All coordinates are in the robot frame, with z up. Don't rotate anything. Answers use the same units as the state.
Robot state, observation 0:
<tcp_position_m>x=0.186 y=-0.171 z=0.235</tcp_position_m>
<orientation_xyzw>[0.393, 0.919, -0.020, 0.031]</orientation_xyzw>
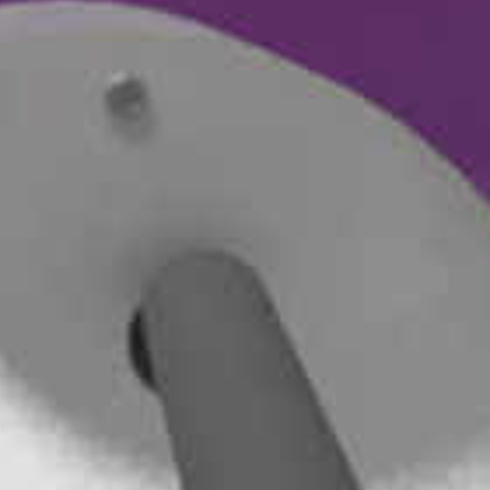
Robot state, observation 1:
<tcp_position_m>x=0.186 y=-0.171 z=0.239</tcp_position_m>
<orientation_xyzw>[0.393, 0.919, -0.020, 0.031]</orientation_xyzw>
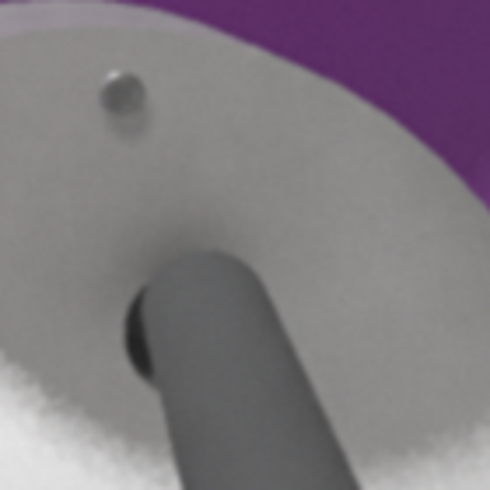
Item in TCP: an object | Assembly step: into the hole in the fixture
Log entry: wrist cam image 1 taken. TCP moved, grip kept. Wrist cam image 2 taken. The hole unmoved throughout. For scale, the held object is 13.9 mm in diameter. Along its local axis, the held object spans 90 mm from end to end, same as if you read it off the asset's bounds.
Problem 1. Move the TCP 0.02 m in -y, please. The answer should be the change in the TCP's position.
x=0.000 y=-0.020 z=0.000

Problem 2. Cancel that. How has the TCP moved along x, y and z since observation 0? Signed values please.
x=0.000 y=0.000 z=0.004

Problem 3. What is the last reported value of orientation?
[0.393, 0.919, -0.020, 0.031]

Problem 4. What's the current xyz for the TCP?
x=0.186 y=-0.171 z=0.239
